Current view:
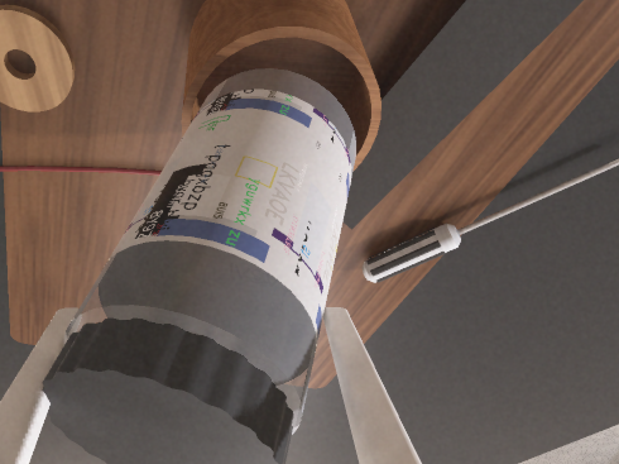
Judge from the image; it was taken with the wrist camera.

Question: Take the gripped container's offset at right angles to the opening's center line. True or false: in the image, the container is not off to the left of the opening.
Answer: False
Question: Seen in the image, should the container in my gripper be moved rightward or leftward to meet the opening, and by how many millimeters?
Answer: Rightward, 2.8 mm
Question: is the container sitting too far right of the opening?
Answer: no
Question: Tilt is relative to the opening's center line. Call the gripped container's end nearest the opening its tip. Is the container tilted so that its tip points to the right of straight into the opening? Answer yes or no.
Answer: yes
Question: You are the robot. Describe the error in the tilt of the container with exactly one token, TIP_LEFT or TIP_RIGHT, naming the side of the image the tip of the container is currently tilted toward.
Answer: TIP_RIGHT
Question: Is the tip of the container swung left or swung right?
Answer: It's swung right.
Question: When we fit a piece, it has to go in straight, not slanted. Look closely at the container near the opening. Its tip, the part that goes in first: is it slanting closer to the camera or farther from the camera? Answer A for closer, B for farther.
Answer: B
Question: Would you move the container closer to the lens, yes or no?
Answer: Yes
